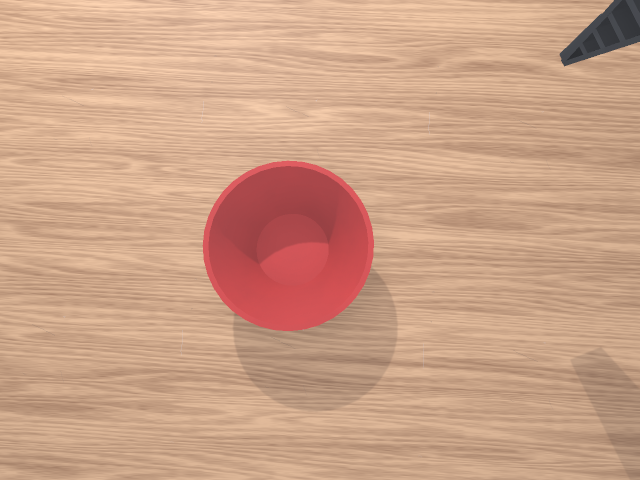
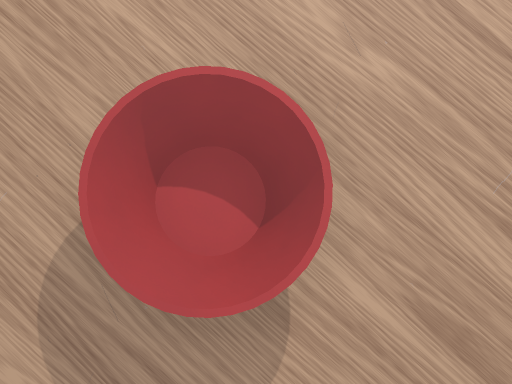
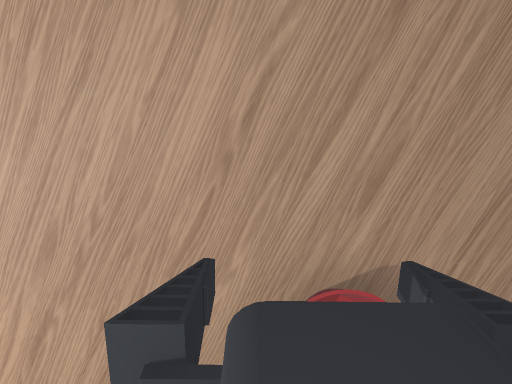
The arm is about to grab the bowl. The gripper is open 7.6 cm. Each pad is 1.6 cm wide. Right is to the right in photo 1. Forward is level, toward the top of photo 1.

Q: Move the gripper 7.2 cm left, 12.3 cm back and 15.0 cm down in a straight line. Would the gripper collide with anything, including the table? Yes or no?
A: Yes
